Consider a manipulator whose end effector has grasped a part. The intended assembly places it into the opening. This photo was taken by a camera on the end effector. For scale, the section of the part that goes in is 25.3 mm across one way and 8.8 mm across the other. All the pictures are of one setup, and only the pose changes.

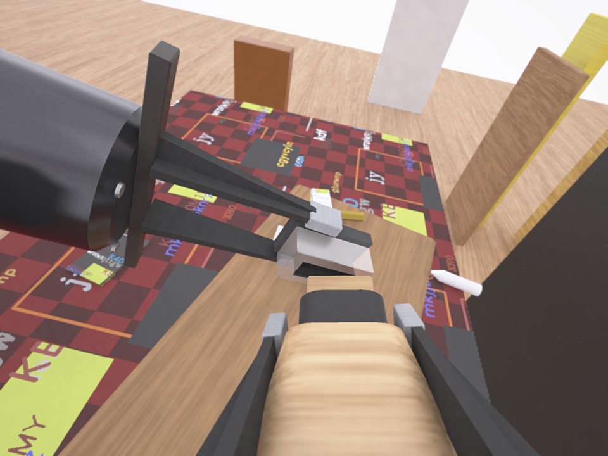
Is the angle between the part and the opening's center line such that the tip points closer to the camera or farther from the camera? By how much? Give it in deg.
farther, 3.8 degrees
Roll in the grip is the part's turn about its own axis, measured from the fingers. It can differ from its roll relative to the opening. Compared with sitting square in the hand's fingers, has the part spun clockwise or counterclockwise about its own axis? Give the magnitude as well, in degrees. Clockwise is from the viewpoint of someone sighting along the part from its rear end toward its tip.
clockwise, 3.5 degrees
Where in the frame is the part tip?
(339, 281)
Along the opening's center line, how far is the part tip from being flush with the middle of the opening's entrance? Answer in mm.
11.0 mm

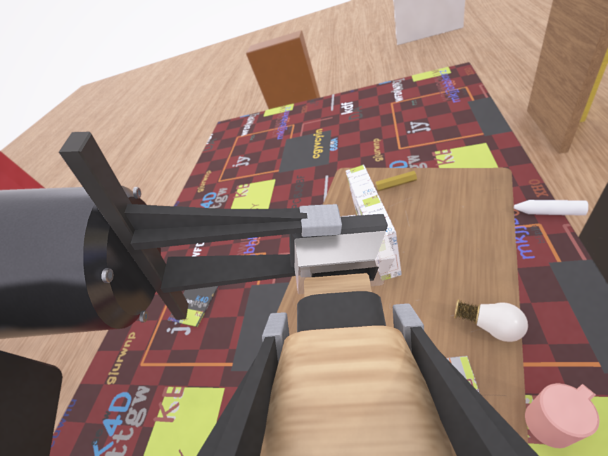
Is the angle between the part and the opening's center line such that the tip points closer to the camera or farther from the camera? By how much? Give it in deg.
farther, 2.2 degrees
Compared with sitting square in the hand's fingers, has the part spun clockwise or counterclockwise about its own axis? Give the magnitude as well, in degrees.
0.0 degrees
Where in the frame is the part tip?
(336, 281)
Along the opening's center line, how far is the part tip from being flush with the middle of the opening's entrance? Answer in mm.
3.2 mm

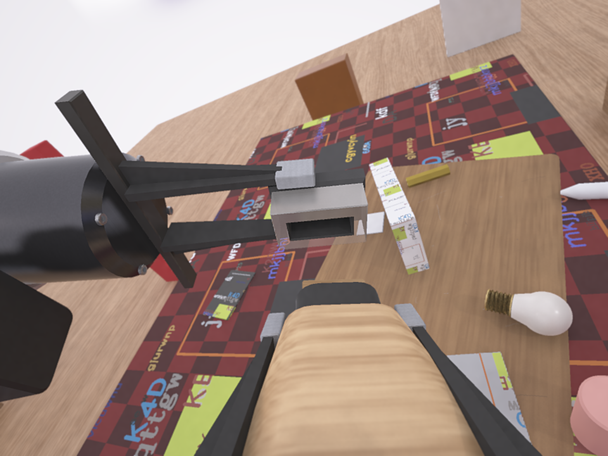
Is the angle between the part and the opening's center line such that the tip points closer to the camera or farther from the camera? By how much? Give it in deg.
farther, 13.5 degrees
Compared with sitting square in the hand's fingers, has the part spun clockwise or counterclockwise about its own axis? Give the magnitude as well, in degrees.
clockwise, 5.8 degrees
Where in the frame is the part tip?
(332, 287)
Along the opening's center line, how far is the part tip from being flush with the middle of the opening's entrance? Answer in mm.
18.1 mm

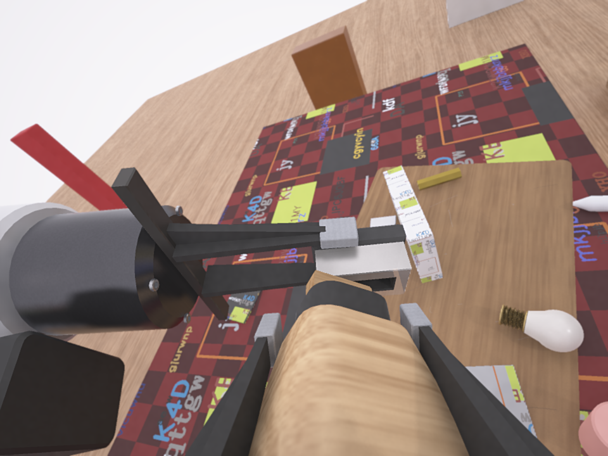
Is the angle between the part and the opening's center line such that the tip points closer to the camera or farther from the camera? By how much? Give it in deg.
farther, 13.5 degrees
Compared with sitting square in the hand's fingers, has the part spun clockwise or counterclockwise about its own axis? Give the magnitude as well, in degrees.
clockwise, 28.2 degrees
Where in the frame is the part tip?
(338, 284)
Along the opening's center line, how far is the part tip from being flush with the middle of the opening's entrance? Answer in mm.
2.8 mm

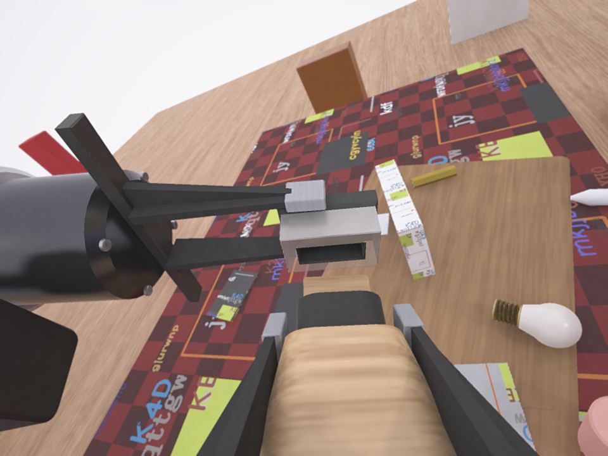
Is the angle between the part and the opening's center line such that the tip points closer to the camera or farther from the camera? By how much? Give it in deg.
closer, 0.3 degrees
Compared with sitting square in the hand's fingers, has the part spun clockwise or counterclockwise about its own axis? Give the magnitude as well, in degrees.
clockwise, 3.8 degrees
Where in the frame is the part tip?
(335, 281)
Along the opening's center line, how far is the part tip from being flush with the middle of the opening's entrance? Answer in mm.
8.7 mm

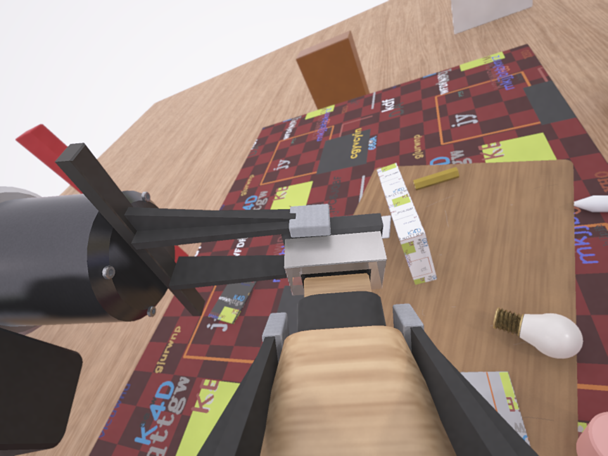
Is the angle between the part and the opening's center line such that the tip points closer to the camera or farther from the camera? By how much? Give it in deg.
0.0 degrees
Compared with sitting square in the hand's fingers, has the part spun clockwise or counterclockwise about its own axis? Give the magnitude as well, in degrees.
0.0 degrees
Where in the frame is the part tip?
(336, 281)
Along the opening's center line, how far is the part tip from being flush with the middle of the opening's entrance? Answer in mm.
0.9 mm

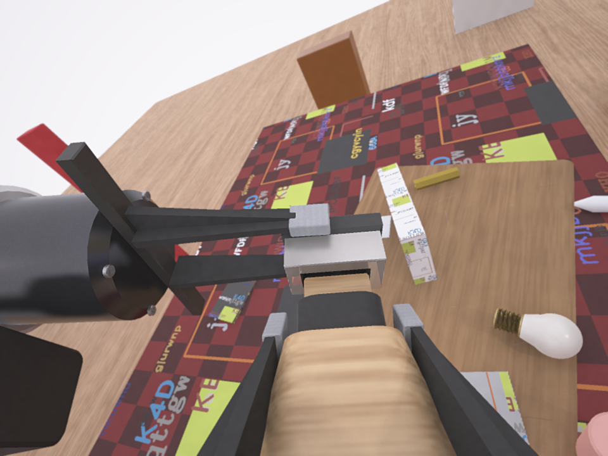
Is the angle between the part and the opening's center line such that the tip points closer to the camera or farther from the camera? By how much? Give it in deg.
0.0 degrees
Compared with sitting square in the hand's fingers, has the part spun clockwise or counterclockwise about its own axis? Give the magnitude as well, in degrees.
0.0 degrees
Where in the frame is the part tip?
(336, 281)
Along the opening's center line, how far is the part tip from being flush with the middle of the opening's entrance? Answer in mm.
1.2 mm

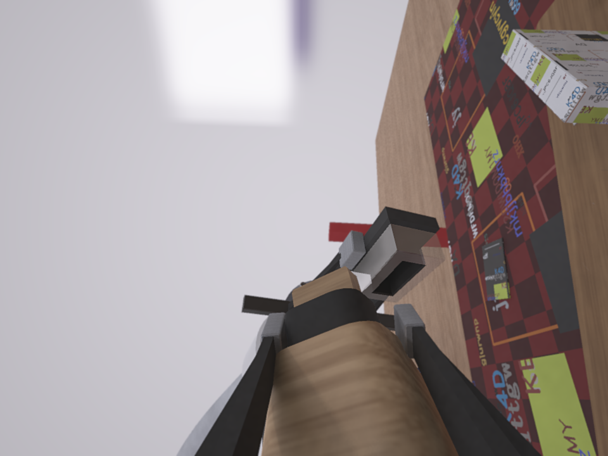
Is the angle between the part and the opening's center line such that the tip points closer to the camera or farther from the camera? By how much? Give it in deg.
closer, 2.6 degrees
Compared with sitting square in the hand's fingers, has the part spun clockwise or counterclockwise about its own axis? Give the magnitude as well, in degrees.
counterclockwise, 25.2 degrees
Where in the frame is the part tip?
(323, 282)
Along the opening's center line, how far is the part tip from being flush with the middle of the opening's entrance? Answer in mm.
6.3 mm
